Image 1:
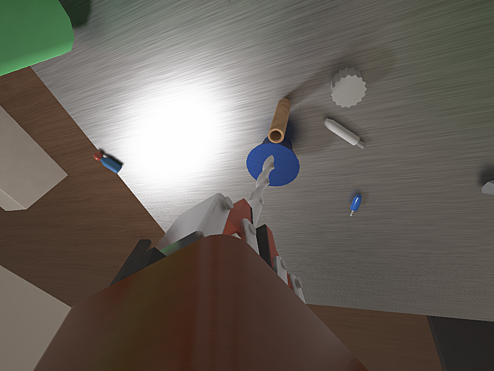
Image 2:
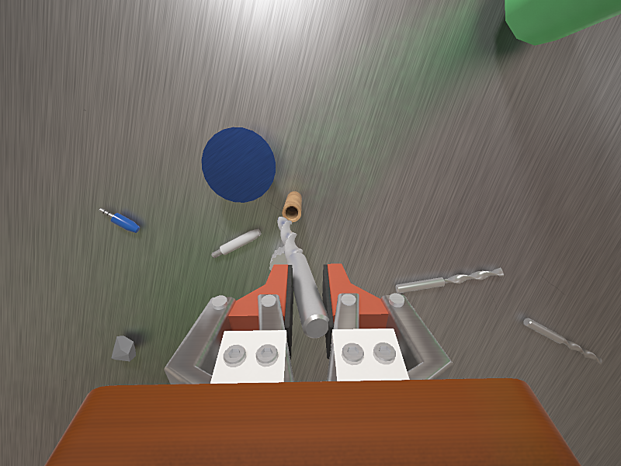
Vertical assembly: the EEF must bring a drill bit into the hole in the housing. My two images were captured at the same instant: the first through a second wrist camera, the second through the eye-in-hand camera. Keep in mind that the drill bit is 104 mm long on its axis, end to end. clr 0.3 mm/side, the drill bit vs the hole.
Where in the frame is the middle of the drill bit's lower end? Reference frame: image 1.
[271, 160]

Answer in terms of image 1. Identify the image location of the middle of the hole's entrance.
[275, 136]

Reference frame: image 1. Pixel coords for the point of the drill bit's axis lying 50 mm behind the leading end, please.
[257, 197]

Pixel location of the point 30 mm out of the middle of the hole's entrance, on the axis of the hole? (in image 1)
[270, 156]

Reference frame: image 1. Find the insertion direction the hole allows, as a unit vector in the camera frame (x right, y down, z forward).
[0.22, -0.66, 0.72]

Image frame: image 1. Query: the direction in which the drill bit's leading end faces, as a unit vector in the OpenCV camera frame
[0.25, -0.52, 0.82]

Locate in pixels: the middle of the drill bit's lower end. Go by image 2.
[284, 220]

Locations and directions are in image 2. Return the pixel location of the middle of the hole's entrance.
[291, 213]

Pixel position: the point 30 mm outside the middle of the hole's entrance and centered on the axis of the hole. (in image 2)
[289, 223]

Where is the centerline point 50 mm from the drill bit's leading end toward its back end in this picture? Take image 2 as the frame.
[294, 254]

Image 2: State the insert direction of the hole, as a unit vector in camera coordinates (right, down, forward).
[-0.02, -0.28, 0.96]

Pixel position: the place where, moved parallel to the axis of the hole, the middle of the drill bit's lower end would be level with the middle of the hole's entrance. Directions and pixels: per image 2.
[286, 211]

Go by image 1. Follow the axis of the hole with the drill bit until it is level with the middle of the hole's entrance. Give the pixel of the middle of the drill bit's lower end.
[276, 140]

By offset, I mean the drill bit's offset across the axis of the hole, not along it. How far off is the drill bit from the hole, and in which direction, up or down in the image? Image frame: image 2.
1.4 mm up

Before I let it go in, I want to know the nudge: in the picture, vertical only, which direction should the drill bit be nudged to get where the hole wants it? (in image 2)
Down

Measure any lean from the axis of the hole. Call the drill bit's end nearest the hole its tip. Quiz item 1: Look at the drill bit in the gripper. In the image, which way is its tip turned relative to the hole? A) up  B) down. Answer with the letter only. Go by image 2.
A

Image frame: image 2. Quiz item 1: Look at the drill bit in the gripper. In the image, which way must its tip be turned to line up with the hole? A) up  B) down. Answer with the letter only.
B

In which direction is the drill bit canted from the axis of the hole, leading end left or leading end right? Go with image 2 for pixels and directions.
left

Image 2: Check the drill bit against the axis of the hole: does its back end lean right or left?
right
